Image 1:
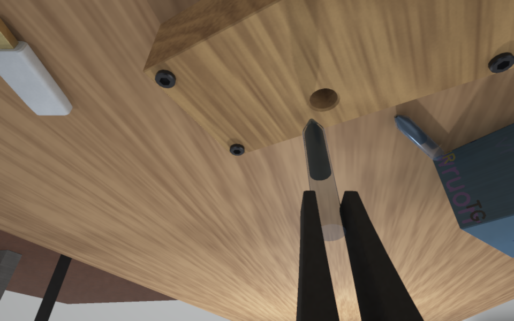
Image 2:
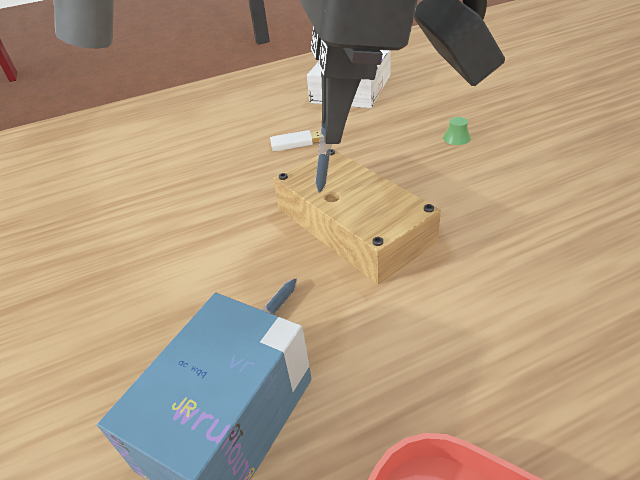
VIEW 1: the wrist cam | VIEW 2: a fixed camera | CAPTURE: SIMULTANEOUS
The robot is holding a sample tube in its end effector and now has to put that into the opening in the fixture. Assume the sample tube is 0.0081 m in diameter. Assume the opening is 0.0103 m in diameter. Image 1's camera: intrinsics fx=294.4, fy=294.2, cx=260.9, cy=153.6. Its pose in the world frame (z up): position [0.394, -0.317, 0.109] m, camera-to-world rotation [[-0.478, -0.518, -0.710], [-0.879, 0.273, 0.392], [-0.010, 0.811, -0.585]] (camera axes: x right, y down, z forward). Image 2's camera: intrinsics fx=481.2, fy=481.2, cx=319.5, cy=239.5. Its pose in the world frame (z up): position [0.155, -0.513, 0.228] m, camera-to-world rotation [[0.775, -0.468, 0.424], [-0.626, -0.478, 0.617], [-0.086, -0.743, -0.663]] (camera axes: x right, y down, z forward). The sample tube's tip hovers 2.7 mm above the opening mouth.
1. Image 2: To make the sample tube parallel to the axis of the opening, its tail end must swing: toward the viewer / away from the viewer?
Toward
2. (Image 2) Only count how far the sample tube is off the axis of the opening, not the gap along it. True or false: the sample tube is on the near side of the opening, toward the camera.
False
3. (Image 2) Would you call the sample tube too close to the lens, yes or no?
No
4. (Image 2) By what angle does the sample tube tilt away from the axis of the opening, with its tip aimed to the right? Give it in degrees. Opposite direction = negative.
-11
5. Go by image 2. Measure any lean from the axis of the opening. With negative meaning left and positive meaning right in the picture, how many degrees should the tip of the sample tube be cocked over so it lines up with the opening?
11°
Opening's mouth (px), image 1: [323, 100]
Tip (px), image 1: [311, 120]
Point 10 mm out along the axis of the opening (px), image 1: [327, 120]
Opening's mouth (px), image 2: [332, 196]
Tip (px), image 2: [319, 192]
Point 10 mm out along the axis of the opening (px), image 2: [331, 185]
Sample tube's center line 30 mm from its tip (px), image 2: [324, 154]
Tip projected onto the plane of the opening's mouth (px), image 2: [319, 195]
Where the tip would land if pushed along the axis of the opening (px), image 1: [310, 115]
